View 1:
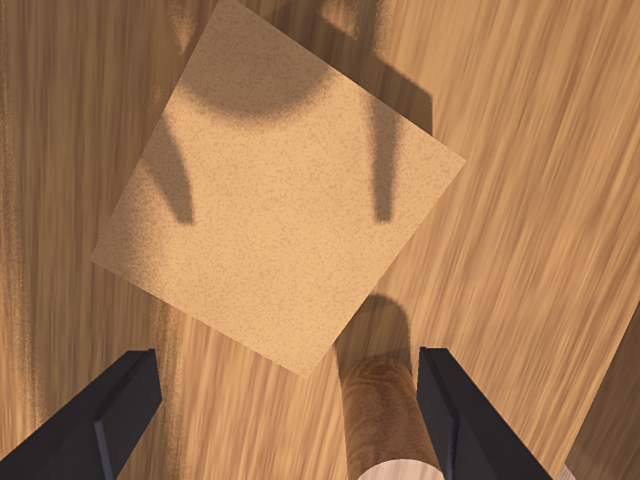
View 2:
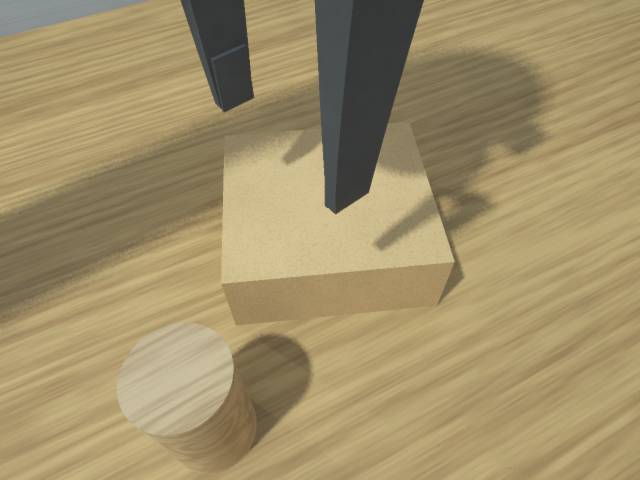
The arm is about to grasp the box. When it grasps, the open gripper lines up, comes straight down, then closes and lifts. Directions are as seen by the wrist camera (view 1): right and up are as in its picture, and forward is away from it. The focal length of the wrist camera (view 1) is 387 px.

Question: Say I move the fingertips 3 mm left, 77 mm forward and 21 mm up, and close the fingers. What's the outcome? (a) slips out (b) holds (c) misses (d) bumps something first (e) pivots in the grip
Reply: d

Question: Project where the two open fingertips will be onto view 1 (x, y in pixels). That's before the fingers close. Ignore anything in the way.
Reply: (218, 275) and (369, 273)

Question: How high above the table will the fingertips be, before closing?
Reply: 30 mm

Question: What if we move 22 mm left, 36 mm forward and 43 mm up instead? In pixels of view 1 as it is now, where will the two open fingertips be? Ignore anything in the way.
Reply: (141, 224) and (334, 222)

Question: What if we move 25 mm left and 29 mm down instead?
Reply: (69, 476) and (327, 475)

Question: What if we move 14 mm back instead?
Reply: (135, 394) and (431, 392)

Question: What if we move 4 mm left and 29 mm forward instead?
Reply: (182, 346) and (386, 344)

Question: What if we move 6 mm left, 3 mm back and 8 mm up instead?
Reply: (133, 347) and (398, 345)

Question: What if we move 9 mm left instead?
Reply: (127, 374) and (384, 372)

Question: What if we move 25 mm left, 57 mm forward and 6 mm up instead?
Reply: (157, 314) and (325, 312)

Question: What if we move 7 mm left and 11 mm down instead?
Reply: (134, 414) and (392, 412)
